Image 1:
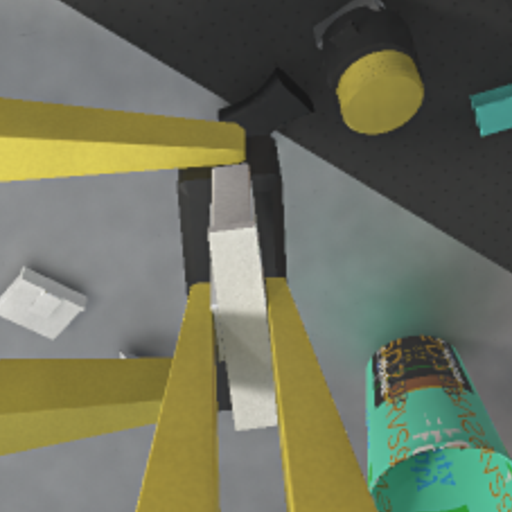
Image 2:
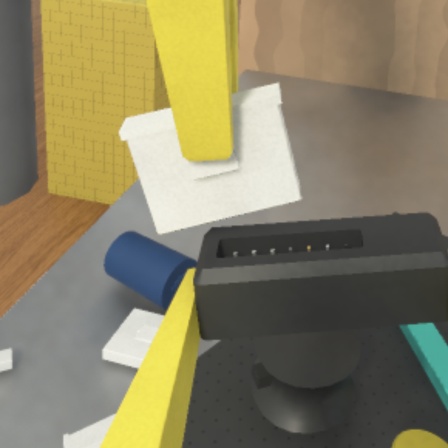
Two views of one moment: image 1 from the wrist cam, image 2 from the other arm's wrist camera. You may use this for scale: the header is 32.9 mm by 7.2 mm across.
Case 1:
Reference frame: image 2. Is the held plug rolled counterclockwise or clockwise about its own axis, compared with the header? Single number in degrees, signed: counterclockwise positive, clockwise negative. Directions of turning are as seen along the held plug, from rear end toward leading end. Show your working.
Across its leading end, its midline runs from [160, 227] to [301, 192]
Matched to the header, that would run from [160, 224] to [301, 195]
So it's rolled about 4° counterclockwise
Final answer: 4
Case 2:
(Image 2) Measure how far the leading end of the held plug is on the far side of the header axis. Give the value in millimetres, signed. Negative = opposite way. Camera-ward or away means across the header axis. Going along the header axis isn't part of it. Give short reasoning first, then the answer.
Image 2: leading end at [231, 209], header at [290, 243]
Image 1: leading end at [241, 247], header at [232, 276]
Let g be the gap along the axis, d the offset away from image 2's camera, and s the offset to the right in image 2
s ≈ -12.6 mm
In image 2 it looks 8.4 mm out along the axis: 0.82 g + 0.57 d + 0.03 s = 8.4
In image 1 it looks 1.9 mm across the axis (right is positive): 0.99 d + 0.12 s = 1.9
Solving: g = 8.3 mm, d = 3.4 mm
Final answer: 3.4
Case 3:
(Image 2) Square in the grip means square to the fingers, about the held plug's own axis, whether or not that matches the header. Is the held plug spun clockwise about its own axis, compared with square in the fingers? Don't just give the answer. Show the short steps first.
Across its leading end, its midline runs from [160, 227] to [301, 192]
Square in the fingers, that would run from [160, 224] to [301, 195]
So it's rolled about 4° counterclockwise
Final answer: no
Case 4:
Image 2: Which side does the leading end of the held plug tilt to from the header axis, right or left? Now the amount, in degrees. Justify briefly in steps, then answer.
Leading end at [231, 209]
10 mm back along its center line: [220, 171]
If it were straight, that would be at [227, 170]
The difference has a component of 7.2 px left
At about 4.61 px/mm, that's 7.2 / 4.61 = 1.6 mm
Its rear end leans asin(1.6 / 10) = 9° that way, so its leading end points right
Final answer: right, 9°
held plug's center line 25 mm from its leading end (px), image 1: [245, 327]
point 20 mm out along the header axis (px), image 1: [236, 352]
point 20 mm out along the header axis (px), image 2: [284, 164]
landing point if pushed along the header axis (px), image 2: [234, 241]
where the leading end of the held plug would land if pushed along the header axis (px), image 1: [239, 220]
